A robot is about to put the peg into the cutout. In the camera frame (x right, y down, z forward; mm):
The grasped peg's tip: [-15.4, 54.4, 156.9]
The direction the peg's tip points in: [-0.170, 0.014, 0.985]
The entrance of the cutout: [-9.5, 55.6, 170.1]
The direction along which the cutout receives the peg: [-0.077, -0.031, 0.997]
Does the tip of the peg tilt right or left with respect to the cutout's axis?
Left
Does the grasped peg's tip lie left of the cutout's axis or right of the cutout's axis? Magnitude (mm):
Left, 6.9 mm
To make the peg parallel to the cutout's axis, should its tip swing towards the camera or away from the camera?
Towards
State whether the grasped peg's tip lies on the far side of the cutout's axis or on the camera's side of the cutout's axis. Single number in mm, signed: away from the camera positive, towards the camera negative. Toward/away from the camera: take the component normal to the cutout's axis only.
-1.6
